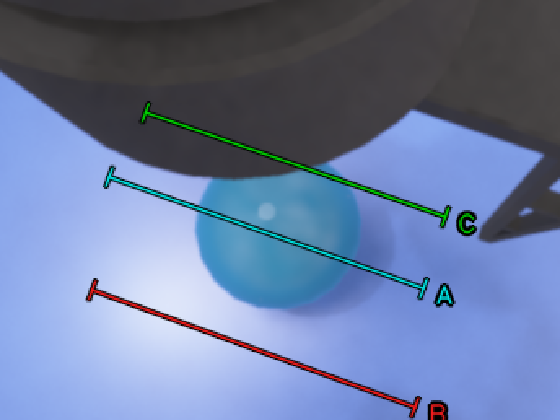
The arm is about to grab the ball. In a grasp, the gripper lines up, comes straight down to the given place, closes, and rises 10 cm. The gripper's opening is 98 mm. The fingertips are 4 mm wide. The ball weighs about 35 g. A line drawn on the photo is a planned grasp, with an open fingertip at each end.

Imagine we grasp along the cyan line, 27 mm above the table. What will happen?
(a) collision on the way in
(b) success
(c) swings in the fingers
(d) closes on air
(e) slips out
b
